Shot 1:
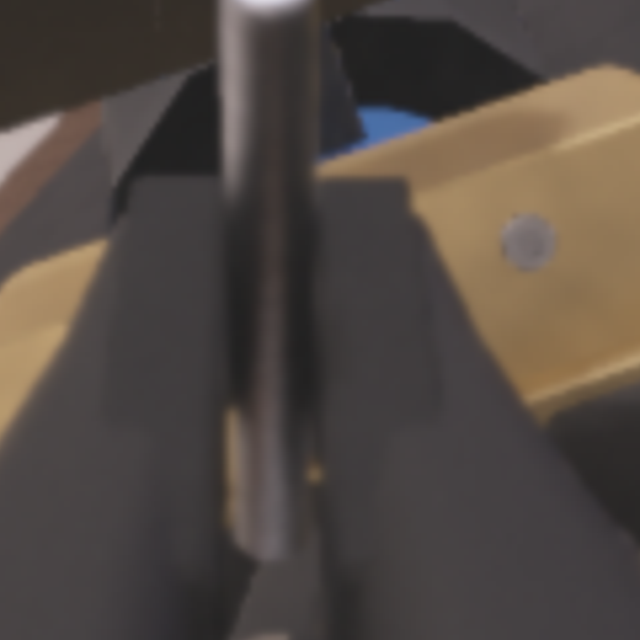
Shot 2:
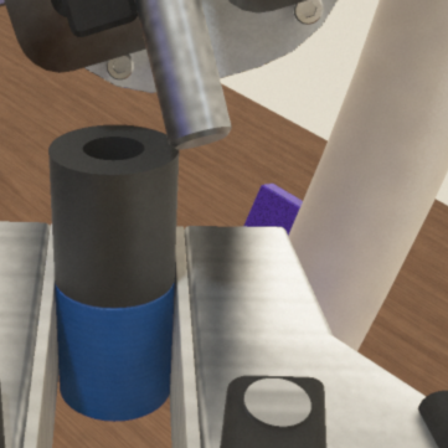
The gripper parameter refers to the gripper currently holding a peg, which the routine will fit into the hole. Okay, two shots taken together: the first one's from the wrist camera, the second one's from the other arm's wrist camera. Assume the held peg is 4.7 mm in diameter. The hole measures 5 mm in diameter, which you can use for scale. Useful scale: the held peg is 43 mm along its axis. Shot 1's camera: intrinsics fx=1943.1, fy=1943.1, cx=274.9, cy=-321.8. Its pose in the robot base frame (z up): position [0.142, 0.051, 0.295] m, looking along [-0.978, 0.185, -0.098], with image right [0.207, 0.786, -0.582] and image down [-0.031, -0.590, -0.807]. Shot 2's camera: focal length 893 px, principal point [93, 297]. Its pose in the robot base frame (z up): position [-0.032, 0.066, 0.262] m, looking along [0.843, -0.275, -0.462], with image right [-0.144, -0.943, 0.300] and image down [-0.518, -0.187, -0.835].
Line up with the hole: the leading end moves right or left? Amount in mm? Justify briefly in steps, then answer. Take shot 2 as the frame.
Leading end at [201, 141], hole at [113, 148]
Gap along the axis ≈ 2.7 mm
Pushed straight in, it lands at [199, 175]
Its miss has a component of 86.6 px right
Scale that way ≈ 12.95 px/mm
Offset = 86.6 / 12.95 = 6.7 mm
Final answer: left, 6.7 mm
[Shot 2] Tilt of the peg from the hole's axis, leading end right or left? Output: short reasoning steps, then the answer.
Leading end at [201, 141]
10 mm back along its center line: [169, 9]
If it were straight, that would be at [208, 1]
The difference has a component of 35.9 px left
At about 14.3 px/mm, that's 35.9 / 14.3 = 2.5 mm
Its rear end leans asin(2.5 / 10) = 14° that way, so its leading end points right
Final answer: right
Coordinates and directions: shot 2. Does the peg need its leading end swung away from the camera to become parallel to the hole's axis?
yes
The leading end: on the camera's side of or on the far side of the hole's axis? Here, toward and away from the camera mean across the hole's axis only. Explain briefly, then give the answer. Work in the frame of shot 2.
Shot 2: leading end at [201, 141], hole at [113, 148]
Shot 1: leading end at [273, 528], hole at [400, 581]
Let g be the gap along the axis, d the offset away from shot 2's camera, and s the offset to the right in shot 2
s ≈ 6.7 mm
In shot 2 it looks 0.4 mm out along the axis: 0.93 g + 0.38 d - 0.02 s = 0.4
In shot 1 it looks 5.0 mm out along the axis: 0.89 g - 0.45 d + 0.04 s = 5.0
Solving: g = 2.7 mm, d = -5.2 mm
Final answer: camera's side
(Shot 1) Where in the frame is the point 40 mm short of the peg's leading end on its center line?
[269, 24]
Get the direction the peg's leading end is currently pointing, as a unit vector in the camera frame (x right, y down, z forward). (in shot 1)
[0.00, 0.84, 0.54]
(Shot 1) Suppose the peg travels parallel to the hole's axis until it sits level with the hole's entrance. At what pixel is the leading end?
[286, 571]
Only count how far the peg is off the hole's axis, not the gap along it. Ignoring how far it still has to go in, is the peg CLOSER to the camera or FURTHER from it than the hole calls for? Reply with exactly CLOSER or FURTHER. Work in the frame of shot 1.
FURTHER
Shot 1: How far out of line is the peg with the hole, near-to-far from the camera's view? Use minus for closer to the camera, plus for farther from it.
+5.9 mm
